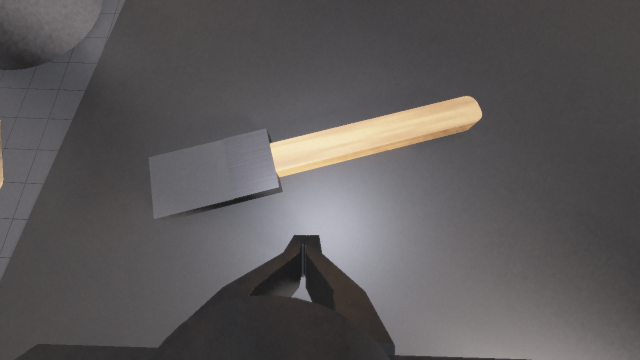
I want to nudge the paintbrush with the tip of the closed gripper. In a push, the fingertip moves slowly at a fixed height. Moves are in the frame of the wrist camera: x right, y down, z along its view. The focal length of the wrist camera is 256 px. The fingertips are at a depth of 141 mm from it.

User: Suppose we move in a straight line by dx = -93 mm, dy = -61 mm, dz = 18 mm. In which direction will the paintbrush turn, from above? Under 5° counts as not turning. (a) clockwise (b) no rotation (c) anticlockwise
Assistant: a

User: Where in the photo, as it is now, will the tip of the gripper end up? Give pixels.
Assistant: (159, 144)

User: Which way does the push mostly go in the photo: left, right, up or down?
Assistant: left

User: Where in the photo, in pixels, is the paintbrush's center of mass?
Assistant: (293, 156)

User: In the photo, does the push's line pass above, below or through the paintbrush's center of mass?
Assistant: Below it
